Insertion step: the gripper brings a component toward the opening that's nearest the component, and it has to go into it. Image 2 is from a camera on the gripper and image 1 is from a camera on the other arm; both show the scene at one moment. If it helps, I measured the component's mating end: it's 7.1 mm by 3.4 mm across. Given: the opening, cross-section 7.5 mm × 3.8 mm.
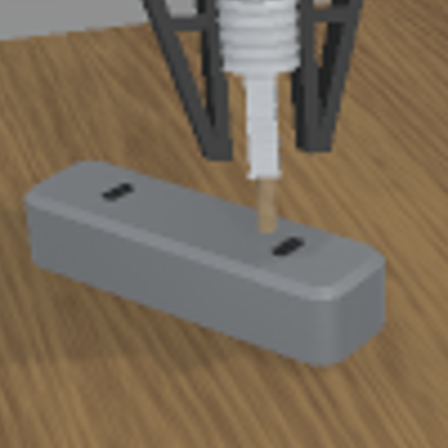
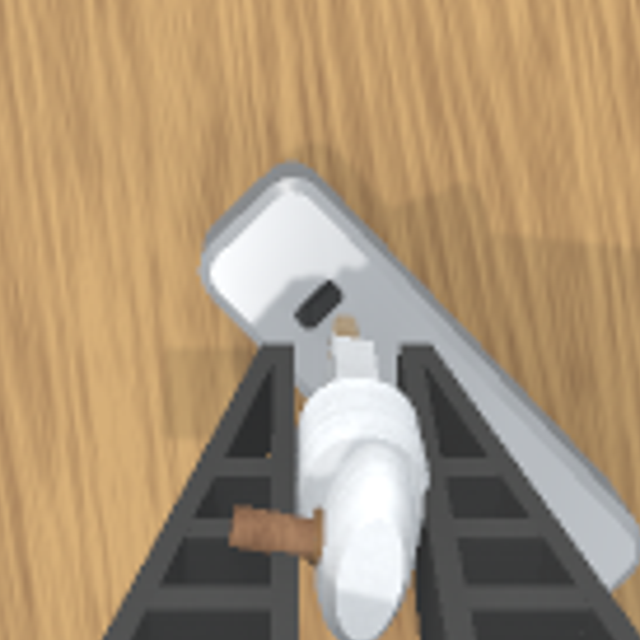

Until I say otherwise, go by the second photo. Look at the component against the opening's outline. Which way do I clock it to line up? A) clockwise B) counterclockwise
A
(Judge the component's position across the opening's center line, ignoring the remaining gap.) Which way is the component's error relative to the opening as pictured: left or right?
Right
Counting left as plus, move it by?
2 mm
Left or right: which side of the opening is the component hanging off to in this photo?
right
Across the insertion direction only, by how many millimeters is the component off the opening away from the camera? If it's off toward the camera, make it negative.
+4 mm
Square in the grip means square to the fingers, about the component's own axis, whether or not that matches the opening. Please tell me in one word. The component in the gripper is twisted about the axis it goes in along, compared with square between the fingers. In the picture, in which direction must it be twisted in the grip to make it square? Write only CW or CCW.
CCW
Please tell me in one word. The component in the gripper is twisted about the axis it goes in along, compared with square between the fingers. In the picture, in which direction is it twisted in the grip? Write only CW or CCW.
CW
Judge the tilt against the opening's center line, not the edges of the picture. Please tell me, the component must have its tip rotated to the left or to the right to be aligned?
To the left.
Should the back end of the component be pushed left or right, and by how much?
Right, 2°
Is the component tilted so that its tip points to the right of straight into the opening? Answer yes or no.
yes
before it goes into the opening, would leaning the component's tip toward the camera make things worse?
yes
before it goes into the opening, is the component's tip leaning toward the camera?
yes
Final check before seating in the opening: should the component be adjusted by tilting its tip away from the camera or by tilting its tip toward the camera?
It should be adjusted by tilting its tip 6° away from the camera.
